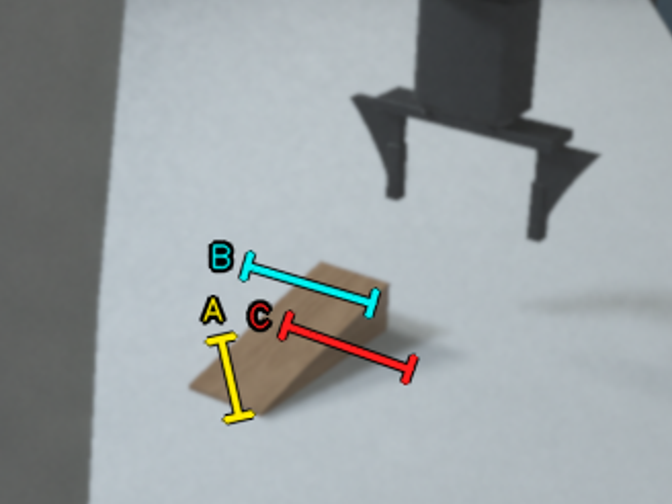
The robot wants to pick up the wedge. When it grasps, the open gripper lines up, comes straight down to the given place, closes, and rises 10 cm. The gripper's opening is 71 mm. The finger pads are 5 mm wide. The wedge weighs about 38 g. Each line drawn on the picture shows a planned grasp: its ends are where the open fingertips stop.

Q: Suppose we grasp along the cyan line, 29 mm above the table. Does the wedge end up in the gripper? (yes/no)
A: no
